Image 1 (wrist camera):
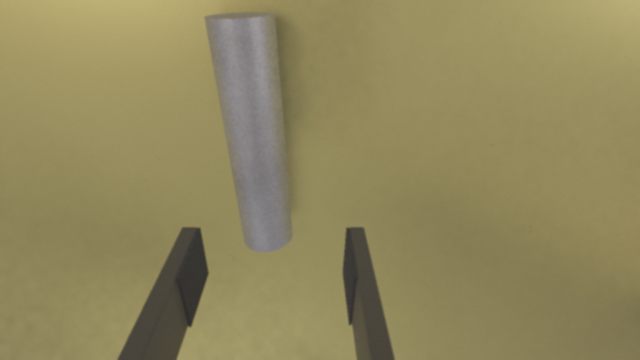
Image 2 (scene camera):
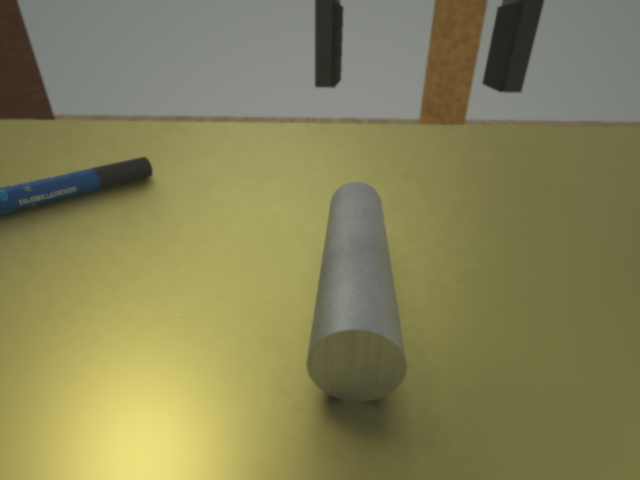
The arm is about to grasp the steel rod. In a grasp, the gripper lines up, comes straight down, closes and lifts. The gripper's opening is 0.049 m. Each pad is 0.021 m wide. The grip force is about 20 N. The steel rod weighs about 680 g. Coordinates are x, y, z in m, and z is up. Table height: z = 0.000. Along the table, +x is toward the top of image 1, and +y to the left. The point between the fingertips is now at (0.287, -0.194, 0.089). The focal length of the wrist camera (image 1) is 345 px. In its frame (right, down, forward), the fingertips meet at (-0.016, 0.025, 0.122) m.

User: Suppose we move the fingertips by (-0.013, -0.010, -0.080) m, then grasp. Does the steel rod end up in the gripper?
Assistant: No.

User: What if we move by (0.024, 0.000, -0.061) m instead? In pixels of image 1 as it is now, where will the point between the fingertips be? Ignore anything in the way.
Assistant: (281, 124)

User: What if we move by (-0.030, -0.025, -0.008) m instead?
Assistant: (341, 289)

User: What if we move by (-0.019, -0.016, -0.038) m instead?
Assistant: (317, 226)

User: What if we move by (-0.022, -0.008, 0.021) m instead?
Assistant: (299, 343)

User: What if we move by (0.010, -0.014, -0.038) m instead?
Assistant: (313, 172)

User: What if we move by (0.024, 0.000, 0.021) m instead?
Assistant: (263, 237)

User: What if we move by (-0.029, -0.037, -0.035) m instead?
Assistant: (359, 246)

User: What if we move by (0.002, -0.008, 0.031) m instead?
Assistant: (295, 319)
